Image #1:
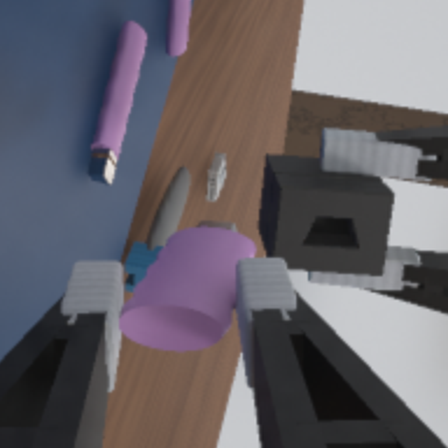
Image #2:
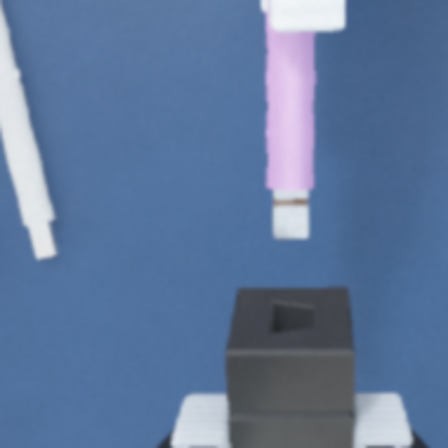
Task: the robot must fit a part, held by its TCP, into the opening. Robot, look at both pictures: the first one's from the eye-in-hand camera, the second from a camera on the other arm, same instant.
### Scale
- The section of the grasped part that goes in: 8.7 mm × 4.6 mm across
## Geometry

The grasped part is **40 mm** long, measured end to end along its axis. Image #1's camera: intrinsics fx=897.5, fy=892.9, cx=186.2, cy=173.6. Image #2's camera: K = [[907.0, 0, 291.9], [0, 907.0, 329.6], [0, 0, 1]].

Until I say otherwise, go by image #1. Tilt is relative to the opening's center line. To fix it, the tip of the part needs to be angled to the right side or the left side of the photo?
It needs to be angled to the left side.

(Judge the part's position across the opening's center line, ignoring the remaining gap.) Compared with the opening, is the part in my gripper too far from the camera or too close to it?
It's too close to the camera.

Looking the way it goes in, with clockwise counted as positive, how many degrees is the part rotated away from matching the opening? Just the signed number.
-4

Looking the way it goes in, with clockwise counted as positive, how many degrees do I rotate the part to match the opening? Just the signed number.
+4

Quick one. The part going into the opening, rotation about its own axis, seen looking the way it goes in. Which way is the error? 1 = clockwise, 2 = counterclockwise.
2

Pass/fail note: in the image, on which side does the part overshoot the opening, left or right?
Left

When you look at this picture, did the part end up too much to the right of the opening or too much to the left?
left

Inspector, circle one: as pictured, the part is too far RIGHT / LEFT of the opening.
Left

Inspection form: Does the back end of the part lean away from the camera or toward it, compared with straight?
The back end leans 5° toward the camera.

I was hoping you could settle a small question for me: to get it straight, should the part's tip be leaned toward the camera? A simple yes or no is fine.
Yes

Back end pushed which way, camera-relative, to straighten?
Away from the camera.
